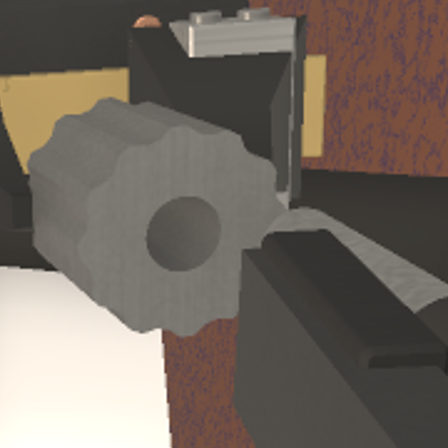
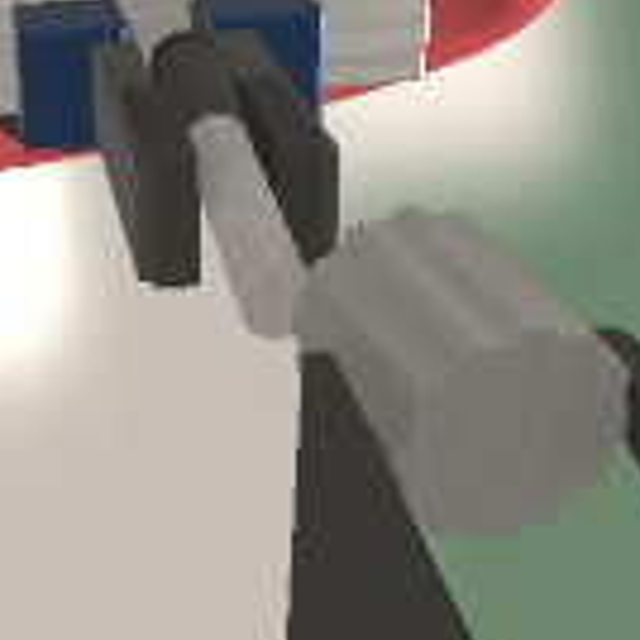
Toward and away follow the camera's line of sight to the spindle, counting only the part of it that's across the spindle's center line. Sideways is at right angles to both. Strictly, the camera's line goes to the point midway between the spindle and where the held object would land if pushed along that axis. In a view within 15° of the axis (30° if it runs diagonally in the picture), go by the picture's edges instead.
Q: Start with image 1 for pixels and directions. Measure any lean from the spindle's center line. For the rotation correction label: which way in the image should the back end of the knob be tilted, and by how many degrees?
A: Right, 10°
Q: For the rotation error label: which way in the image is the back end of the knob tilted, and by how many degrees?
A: Left, 10°
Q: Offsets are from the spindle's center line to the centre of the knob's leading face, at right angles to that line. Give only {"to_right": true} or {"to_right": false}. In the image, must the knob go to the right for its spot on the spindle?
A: {"to_right": true}
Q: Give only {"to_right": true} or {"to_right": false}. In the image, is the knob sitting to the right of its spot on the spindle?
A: {"to_right": false}
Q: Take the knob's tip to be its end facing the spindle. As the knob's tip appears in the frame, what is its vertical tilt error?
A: Tip tilted down
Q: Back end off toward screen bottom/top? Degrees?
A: Toward screen top, 2°
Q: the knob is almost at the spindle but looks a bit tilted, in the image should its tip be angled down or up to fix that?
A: its tip should be angled up.
